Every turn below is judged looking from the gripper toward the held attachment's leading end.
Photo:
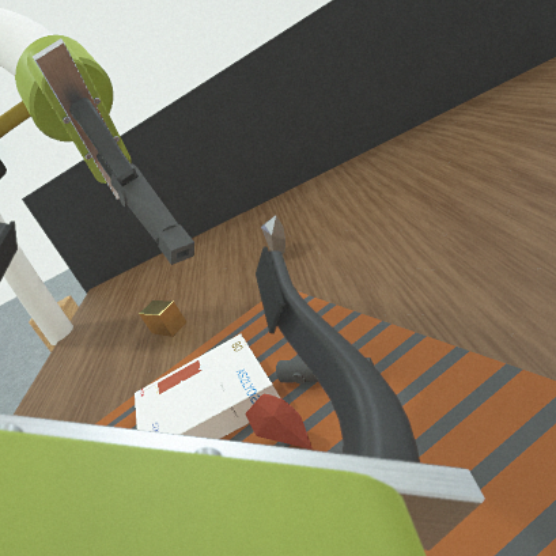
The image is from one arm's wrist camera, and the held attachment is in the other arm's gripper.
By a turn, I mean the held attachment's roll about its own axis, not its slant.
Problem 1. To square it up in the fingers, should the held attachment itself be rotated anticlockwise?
No
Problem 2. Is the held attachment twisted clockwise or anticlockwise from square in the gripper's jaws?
Anticlockwise
